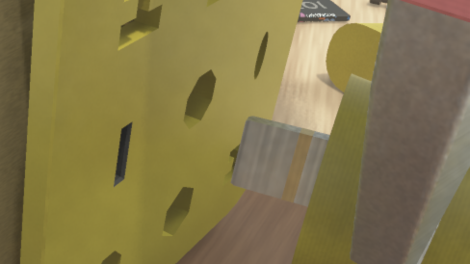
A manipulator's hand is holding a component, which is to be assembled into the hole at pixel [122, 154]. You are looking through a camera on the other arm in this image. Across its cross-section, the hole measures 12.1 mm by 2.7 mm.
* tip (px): [239, 150]
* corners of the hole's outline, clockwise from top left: [122, 130], [130, 125], [123, 178], [115, 183]
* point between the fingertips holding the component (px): [442, 222]
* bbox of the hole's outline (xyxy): [115, 125, 130, 183]
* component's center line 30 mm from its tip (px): [445, 205]
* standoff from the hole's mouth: 22 mm
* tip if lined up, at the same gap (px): [228, 201]
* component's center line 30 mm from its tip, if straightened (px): [437, 228]
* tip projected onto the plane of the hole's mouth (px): [128, 106]

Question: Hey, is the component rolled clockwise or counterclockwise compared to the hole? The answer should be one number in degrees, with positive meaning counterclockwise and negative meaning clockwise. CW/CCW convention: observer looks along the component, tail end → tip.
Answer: -7

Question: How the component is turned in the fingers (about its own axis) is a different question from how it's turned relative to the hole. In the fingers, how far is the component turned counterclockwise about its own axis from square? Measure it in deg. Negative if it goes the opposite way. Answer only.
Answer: -7

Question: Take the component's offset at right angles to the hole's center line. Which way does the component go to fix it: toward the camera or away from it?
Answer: Away from the camera, 6 mm.

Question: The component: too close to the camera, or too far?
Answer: Too close

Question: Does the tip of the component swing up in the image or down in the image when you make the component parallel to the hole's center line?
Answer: up

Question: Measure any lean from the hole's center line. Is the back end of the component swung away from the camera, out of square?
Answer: Yes

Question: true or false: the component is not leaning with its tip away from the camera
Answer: true
